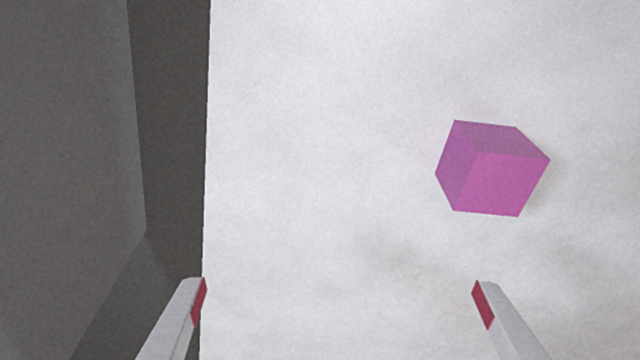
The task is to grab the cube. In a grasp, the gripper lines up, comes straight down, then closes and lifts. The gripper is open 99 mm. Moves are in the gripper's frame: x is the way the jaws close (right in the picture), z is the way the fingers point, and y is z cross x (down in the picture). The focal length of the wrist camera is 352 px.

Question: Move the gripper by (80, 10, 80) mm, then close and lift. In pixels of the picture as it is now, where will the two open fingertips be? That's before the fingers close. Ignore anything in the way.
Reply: (385, 184) and (555, 187)

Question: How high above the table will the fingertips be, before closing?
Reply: 11 mm

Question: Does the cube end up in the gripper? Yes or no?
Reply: Yes

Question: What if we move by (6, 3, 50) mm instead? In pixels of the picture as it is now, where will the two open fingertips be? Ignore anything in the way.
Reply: (247, 205) and (448, 208)

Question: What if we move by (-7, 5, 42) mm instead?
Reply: (216, 218) and (423, 221)
